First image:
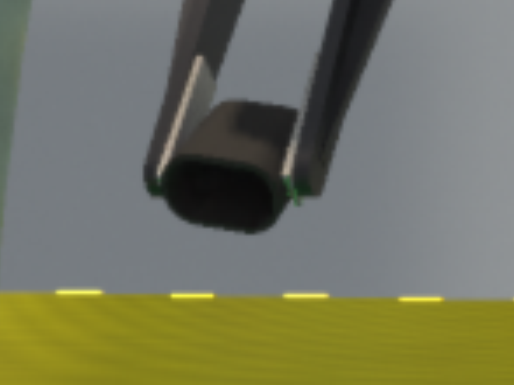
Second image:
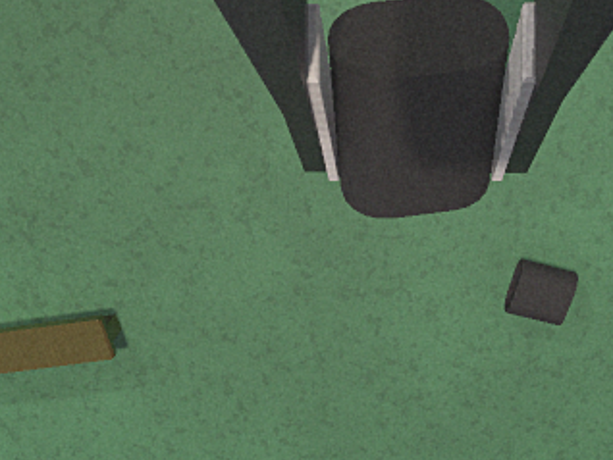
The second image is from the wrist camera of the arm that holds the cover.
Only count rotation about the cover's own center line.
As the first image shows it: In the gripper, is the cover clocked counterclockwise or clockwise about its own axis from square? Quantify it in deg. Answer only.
Clockwise, 10°

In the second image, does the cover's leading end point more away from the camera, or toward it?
Away

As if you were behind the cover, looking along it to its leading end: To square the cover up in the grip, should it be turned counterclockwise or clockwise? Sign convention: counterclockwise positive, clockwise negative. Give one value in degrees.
-10

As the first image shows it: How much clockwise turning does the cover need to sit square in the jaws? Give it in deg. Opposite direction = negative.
-10
